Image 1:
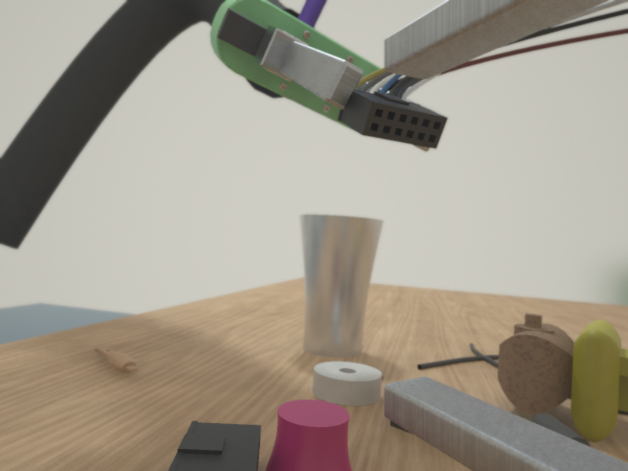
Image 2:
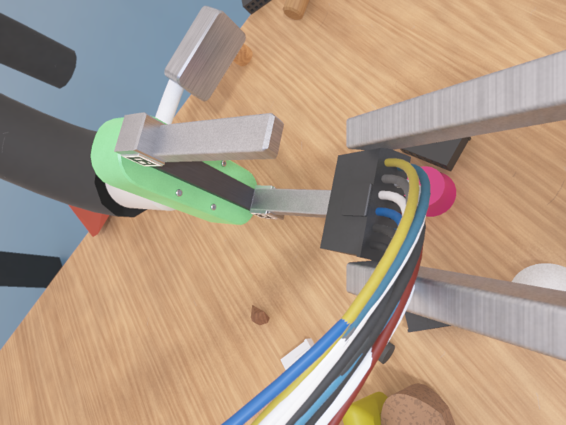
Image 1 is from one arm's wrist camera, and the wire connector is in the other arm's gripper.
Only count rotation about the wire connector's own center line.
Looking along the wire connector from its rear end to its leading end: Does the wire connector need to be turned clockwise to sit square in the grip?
no
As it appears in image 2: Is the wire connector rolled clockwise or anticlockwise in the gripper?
clockwise
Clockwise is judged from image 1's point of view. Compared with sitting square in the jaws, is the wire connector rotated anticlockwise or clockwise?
anticlockwise
